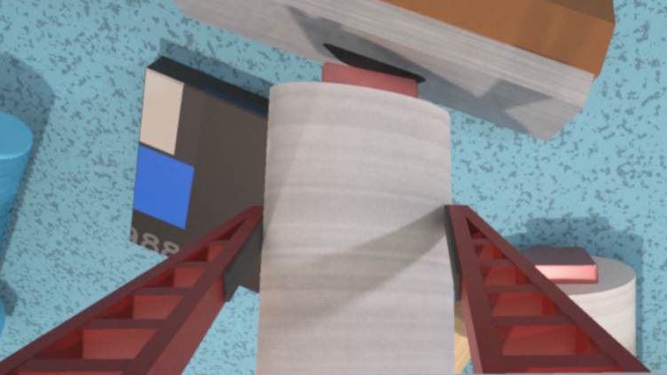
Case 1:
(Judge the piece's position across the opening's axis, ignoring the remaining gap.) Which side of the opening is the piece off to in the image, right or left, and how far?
Left, 1 mm
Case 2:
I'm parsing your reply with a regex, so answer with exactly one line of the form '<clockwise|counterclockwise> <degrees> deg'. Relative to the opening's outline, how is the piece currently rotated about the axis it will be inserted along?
clockwise 25 deg
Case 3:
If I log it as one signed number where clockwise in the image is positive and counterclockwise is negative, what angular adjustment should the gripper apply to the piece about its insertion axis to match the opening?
-25°
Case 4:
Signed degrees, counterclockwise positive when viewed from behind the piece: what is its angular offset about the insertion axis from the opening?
-25
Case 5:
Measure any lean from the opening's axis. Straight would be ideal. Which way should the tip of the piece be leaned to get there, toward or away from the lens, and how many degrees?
Toward the lens, 10°
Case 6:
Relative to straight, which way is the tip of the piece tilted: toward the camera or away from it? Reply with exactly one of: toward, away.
away
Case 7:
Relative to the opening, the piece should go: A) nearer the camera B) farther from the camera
B
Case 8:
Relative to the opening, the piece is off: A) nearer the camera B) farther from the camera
A
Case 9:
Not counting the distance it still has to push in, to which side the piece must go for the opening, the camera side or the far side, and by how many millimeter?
To the far side, 10 mm.
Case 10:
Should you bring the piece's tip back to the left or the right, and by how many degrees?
The right, 18°
